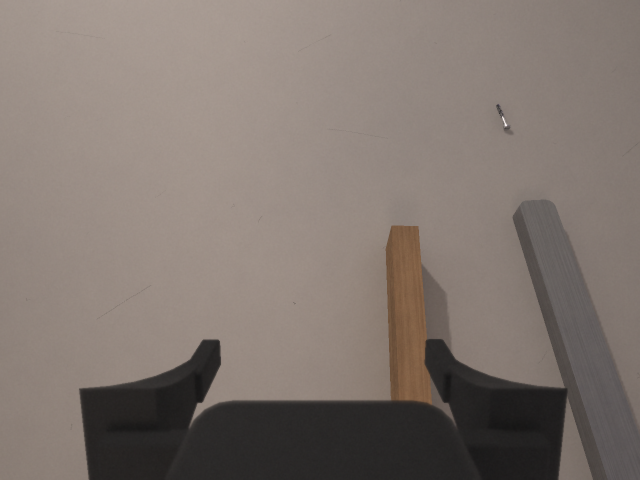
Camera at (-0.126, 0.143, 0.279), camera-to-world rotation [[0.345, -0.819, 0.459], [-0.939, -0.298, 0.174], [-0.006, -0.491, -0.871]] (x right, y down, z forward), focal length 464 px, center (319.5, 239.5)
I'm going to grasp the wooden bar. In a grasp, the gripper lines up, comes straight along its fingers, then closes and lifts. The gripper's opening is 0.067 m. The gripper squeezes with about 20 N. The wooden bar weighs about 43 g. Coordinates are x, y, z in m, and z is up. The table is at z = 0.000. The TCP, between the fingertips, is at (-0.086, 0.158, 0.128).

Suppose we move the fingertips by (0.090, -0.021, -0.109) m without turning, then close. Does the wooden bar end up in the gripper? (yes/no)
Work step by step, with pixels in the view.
Open fingertips: (350, 277) and (459, 277)
Their height above the table: 0.019 m
Way in: clear.
The fingers overlap it by 0.018 m from their tips.
Width at the pads: 0.016 m
Once gripped, the pads press on it head-on.
Weight: about 43 g
Center of mass: (406, 340)
The pads can hold that.
Answer: yes
